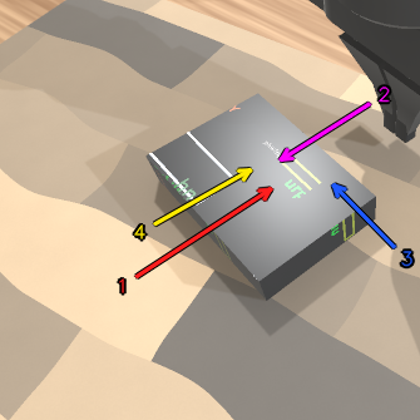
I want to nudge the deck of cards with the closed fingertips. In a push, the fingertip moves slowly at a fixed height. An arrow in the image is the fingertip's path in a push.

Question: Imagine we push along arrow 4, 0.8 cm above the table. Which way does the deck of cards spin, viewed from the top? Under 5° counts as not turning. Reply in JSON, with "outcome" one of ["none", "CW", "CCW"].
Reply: {"outcome": "CW"}

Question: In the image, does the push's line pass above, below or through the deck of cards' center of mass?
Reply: Above it

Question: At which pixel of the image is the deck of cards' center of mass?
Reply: (261, 187)

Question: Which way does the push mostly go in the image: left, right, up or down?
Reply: right

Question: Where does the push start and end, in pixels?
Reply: From (155, 223) to (249, 170)
